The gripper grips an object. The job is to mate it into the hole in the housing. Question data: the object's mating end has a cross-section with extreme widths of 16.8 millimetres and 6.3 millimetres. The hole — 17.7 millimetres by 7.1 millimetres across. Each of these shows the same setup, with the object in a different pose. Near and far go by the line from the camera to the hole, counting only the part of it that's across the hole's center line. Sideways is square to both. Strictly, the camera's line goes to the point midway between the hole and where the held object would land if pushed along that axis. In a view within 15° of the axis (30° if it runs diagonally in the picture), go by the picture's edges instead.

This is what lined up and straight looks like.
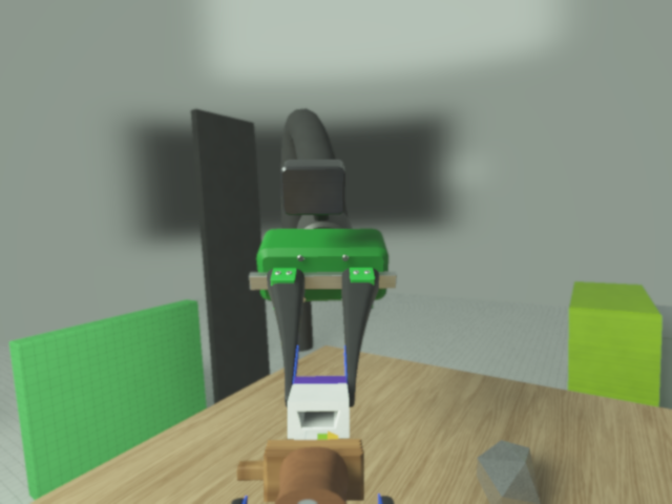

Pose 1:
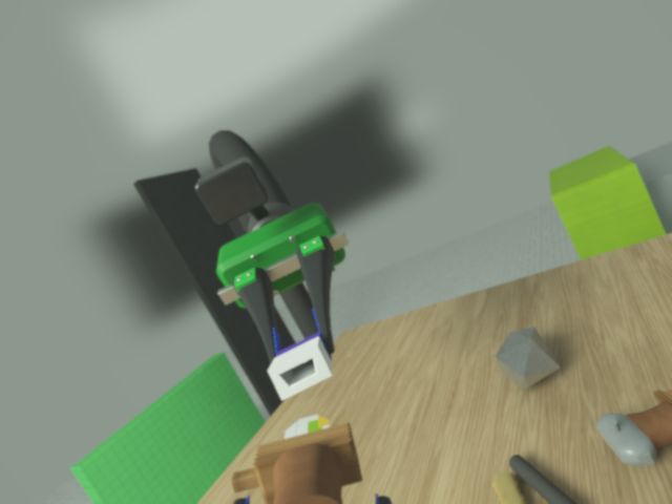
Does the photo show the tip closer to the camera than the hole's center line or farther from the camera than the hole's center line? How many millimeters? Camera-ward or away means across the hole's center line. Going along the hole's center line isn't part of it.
farther, 8.2 mm

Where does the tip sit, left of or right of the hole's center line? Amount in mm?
right, 7.9 mm
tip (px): (309, 419)

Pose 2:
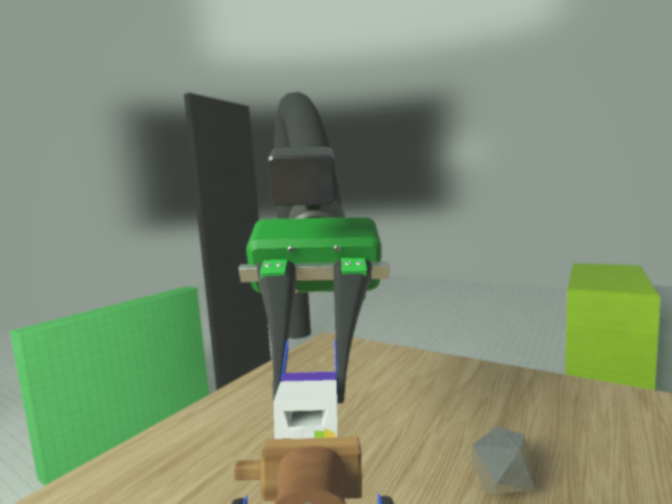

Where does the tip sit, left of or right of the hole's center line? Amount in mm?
right, 3.9 mm
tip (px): (313, 429)

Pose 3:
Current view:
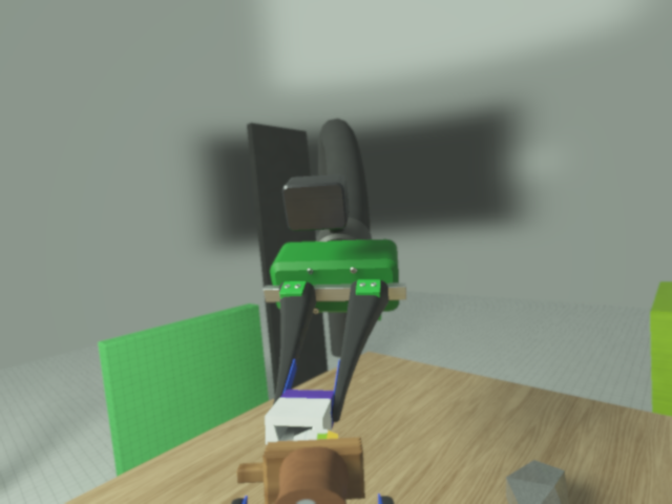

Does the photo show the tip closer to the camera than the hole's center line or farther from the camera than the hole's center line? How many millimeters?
closer, 14.7 mm

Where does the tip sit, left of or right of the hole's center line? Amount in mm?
right, 8.6 mm
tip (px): (317, 433)
